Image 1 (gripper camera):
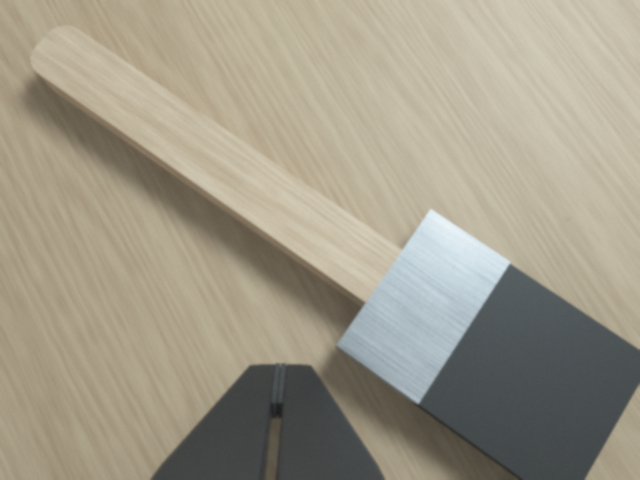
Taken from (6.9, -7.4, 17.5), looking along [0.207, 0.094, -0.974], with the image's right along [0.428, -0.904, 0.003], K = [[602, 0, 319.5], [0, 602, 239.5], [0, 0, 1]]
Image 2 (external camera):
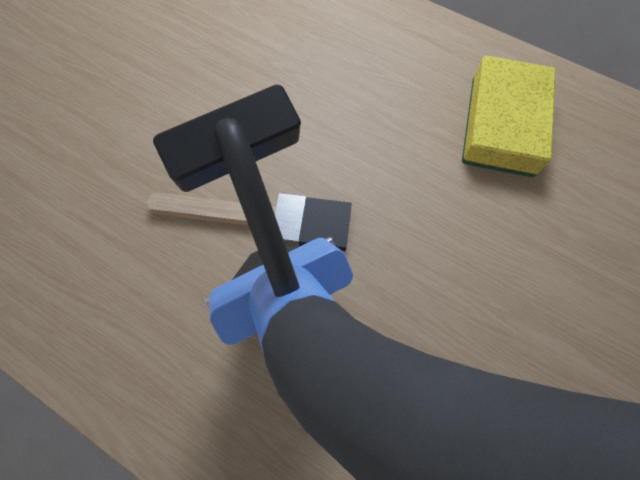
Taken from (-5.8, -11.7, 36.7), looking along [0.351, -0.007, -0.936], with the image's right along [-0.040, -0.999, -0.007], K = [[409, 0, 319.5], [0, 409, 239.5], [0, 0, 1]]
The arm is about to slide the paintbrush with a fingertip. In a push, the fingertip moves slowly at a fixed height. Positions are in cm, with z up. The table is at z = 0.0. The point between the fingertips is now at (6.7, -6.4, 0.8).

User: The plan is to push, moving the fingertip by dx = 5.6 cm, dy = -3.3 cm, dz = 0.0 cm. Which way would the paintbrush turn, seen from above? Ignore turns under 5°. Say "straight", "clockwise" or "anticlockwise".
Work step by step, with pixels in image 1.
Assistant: The push goes from (280, 370) to (473, 240).
In image 1, it goes mostly right.
The center of mass is at (365, 267).
The push's line passes below the center of mass.
Pushing right, below the center of mass, turns it counterclockwise.
Answer: anticlockwise

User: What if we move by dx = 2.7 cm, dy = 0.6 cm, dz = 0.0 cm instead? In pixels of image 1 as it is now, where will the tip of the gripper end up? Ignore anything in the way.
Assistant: (304, 271)
